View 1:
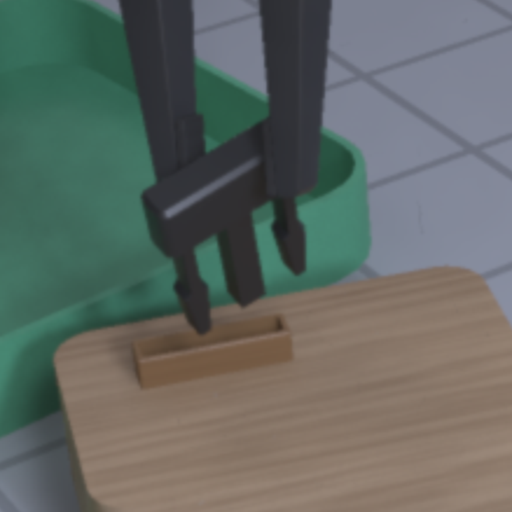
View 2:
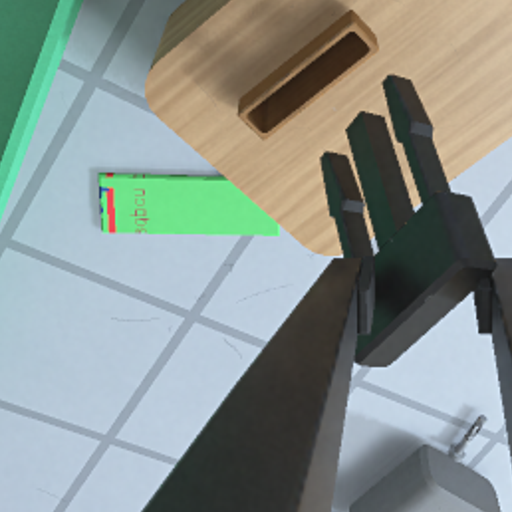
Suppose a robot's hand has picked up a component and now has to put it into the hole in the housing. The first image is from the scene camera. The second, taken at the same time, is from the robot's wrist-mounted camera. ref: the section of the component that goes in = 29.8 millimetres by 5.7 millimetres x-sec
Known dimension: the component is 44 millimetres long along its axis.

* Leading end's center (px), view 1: (247, 294)
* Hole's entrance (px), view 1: (211, 336)
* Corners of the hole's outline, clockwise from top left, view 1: (137, 341), (278, 315), (284, 330), (142, 357)
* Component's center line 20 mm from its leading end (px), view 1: (236, 237)
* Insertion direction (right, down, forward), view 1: [0.02, 0.86, 0.50]
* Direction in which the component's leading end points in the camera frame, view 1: [0.00, 0.60, 0.80]
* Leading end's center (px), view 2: (364, 121)
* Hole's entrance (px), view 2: (307, 83)
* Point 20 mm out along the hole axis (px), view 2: (308, 129)
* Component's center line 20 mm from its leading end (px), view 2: (388, 201)
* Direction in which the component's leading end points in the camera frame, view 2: [-0.25, -0.72, 0.65]
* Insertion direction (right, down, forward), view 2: [-0.11, -0.45, 0.89]
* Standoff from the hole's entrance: 13.9 mm
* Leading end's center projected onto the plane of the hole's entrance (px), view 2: (359, 90)
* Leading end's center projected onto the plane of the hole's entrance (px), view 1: (252, 350)
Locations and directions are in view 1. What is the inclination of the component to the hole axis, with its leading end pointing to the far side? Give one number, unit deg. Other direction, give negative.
22.4
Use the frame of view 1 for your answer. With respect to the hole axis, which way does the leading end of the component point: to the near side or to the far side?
Far side
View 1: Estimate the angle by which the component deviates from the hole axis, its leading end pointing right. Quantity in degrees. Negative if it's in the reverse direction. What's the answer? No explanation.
3.0
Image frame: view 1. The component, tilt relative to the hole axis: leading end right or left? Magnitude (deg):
3.0° right
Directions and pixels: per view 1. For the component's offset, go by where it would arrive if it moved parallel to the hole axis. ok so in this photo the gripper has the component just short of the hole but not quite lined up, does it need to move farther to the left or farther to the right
farther to the left
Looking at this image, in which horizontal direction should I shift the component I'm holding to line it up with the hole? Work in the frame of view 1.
To the left.
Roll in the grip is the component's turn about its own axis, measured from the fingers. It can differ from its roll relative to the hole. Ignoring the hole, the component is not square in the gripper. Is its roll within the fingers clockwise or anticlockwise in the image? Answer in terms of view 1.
Clockwise
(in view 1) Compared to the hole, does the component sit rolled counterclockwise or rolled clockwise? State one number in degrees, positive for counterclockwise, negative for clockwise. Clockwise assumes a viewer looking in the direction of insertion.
20.6
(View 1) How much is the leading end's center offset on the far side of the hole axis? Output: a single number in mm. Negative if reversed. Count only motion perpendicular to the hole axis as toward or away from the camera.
-7.5
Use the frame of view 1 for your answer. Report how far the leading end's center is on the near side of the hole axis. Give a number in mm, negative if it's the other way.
7.5
